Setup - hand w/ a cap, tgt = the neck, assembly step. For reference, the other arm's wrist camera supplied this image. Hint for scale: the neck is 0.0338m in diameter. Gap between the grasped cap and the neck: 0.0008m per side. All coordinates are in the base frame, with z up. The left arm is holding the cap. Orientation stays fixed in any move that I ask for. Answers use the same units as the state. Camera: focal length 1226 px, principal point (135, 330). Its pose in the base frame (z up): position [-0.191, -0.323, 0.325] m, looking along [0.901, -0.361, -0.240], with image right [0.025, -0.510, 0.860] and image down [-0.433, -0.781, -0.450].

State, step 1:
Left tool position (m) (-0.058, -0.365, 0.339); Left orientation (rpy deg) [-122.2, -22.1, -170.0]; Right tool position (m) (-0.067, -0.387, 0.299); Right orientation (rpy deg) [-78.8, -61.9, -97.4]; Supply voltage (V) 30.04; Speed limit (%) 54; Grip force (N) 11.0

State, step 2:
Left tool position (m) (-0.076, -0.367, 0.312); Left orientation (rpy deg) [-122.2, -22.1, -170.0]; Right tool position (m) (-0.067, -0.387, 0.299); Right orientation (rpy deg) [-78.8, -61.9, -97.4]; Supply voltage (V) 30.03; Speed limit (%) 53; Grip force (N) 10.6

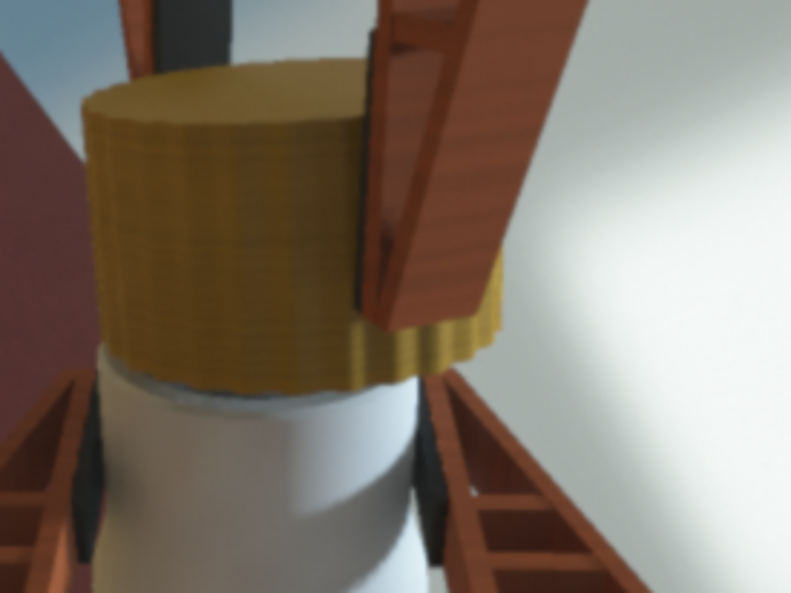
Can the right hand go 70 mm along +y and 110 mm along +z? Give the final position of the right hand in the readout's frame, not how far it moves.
(-0.067, -0.317, 0.409)
